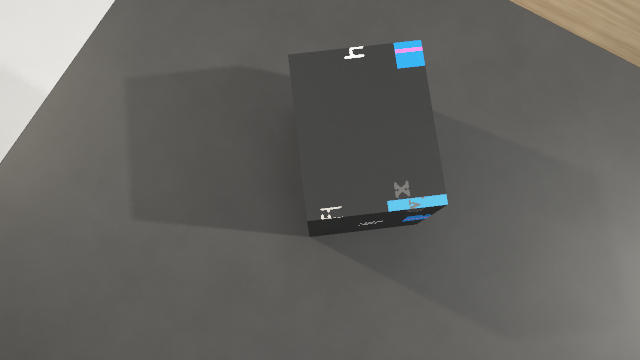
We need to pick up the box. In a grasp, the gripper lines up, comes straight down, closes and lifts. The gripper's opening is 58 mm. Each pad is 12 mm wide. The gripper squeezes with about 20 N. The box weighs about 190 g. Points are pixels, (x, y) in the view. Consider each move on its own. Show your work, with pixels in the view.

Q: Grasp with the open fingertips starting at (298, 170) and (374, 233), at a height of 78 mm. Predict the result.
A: Way in: a finger hits the box at (299, 159).
Answer: A finger hits the box on the way in.

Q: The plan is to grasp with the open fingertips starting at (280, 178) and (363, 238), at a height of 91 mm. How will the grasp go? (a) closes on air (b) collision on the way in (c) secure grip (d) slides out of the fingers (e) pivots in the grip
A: Way in: clear.
The fingers overlap it by 7 mm from their tips.
They meet a corner or a slope.
That's too steep for friction to hold.
Answer: d
